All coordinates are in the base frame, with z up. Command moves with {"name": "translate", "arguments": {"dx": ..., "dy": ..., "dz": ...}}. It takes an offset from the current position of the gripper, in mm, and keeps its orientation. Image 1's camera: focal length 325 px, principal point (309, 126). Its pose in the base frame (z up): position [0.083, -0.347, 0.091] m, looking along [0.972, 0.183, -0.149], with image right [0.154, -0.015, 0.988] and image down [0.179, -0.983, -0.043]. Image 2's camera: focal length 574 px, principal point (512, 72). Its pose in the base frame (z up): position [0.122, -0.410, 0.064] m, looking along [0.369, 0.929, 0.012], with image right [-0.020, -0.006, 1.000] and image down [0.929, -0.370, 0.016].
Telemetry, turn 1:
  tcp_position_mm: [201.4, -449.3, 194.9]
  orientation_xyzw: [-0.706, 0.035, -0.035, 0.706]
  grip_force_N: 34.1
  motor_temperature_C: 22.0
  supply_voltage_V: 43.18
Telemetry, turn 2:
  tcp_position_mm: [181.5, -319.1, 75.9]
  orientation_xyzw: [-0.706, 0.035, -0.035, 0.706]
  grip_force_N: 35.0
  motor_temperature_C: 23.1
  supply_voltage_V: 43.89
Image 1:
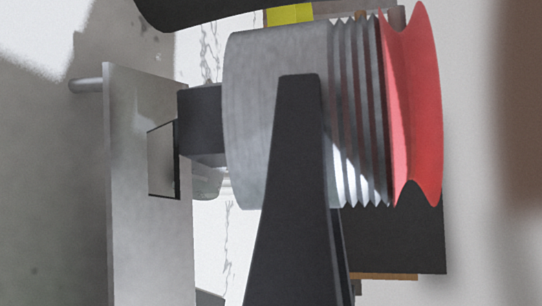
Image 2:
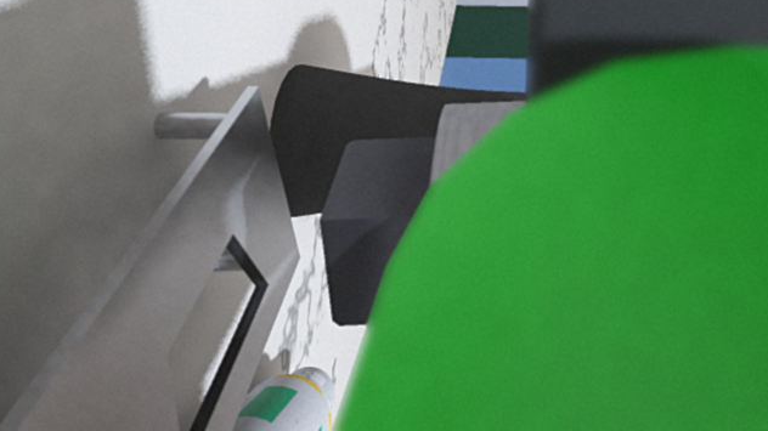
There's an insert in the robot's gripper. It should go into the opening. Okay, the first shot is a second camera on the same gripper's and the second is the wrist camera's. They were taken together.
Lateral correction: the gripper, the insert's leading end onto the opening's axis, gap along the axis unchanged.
{"name": "translate", "arguments": {"dx": 14.9, "dy": -10.6, "dz": 0.0}}

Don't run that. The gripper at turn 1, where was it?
[201.4, -449.3, 194.9]
